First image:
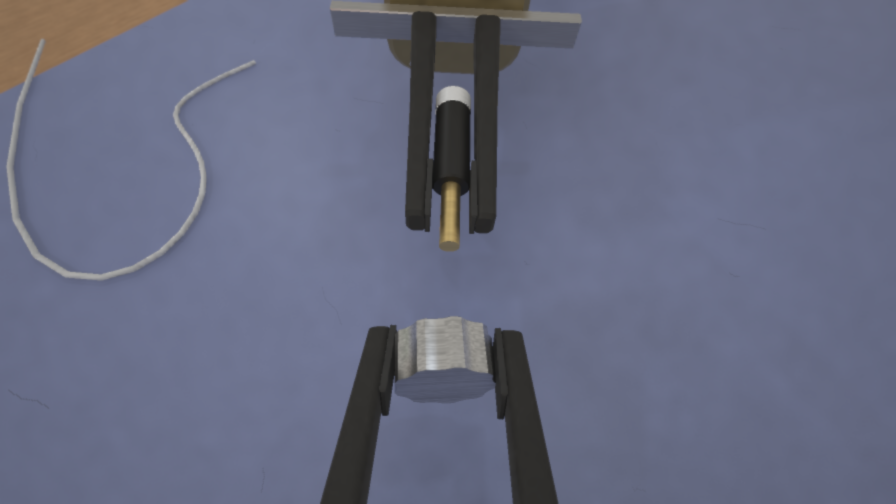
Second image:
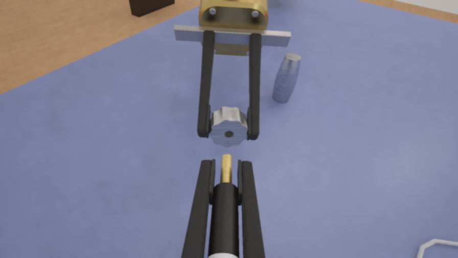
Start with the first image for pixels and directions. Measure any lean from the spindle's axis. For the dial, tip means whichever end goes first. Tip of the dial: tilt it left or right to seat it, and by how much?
Right by 5°

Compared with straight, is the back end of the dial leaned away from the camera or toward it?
Toward the camera

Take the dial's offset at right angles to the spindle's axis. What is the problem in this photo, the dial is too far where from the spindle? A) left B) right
A

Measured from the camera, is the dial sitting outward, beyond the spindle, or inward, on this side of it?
Outward

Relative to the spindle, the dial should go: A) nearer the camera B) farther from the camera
A

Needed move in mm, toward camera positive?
4 mm
